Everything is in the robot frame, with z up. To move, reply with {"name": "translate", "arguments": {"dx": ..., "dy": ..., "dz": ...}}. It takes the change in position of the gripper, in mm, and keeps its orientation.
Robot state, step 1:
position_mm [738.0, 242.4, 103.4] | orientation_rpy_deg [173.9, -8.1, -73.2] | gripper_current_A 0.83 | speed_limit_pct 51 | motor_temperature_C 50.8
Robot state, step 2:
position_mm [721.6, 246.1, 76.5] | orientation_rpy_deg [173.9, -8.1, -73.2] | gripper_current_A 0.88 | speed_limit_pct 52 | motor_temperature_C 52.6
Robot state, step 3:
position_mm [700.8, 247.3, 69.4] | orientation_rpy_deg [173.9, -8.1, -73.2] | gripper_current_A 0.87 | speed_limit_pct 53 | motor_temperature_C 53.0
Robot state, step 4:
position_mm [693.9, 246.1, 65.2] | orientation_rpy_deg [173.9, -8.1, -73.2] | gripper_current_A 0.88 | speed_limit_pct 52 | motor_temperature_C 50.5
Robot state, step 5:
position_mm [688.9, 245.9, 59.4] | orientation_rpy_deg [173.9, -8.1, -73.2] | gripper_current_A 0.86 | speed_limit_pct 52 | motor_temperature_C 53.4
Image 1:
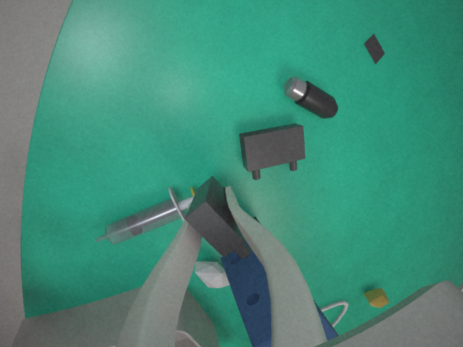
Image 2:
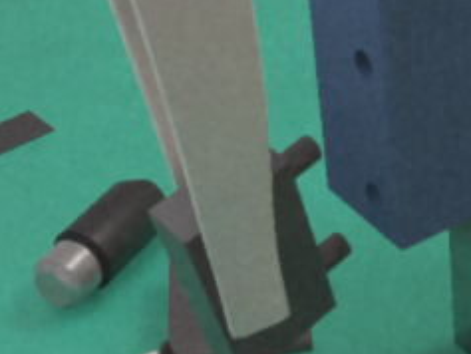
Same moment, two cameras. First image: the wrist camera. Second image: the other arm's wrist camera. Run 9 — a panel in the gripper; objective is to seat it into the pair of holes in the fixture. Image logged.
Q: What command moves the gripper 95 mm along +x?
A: {"name": "translate", "arguments": {"dx": 95.0, "dy": 0.0, "dz": 0.0}}

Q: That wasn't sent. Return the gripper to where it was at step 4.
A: {"name": "translate", "arguments": {"dx": 5.0, "dy": 0.2, "dz": 5.8}}
